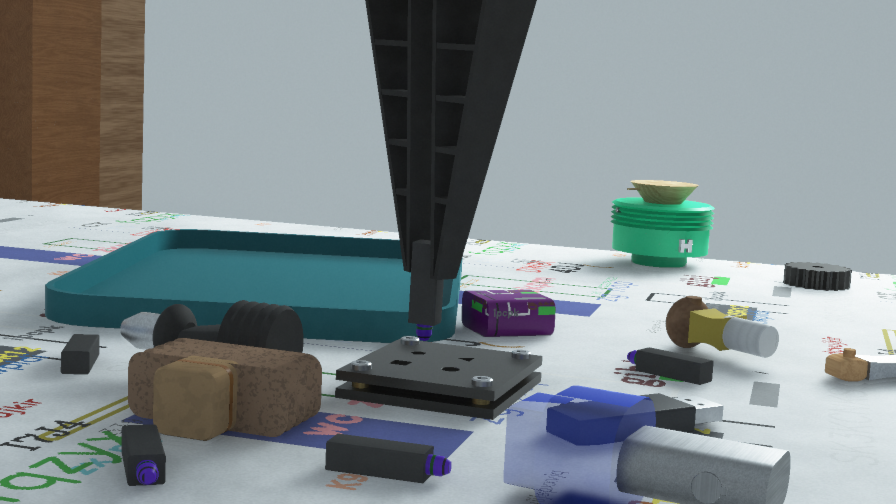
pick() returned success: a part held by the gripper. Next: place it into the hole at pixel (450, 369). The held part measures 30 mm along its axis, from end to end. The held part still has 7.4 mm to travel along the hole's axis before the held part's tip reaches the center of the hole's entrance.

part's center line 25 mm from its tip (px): [428, 257]
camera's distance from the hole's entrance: 37.8 cm
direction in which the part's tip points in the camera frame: [-0.06, 0.99, 0.15]
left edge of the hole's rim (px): [441, 368]
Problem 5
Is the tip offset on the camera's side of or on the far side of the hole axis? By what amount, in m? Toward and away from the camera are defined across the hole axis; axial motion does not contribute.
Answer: far side, 0.005 m
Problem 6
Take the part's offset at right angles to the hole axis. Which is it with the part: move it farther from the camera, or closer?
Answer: Move it closer to the camera, 5 mm.
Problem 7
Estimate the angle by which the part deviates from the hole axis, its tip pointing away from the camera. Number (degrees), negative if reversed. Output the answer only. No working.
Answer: 1
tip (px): [423, 339]
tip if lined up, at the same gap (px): [451, 344]
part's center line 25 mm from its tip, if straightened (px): [427, 257]
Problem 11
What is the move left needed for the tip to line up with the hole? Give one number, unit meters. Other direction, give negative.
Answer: -0.008
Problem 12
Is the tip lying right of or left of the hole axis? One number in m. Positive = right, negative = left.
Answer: -0.008
